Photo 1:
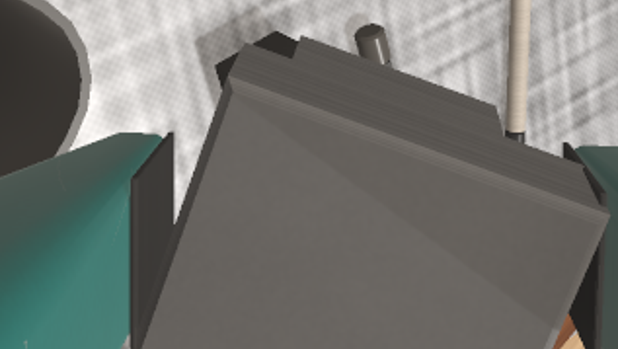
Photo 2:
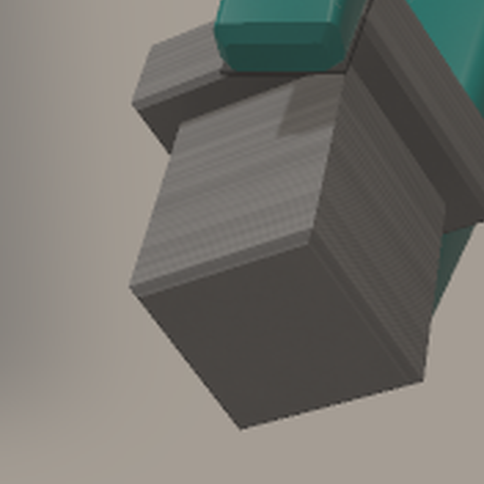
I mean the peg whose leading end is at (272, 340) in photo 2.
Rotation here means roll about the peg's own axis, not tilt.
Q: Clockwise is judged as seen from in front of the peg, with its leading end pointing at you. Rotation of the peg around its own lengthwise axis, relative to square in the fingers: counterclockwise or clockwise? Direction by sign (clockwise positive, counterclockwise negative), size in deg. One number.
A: -19
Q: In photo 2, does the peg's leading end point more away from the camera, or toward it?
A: Toward
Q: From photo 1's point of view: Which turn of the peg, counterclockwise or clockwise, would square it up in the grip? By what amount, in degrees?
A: Counterclockwise, 19°
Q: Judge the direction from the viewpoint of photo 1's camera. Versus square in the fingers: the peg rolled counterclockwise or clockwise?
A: Clockwise
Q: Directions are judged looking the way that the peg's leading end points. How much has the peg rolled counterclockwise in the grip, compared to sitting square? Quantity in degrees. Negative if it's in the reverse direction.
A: -19
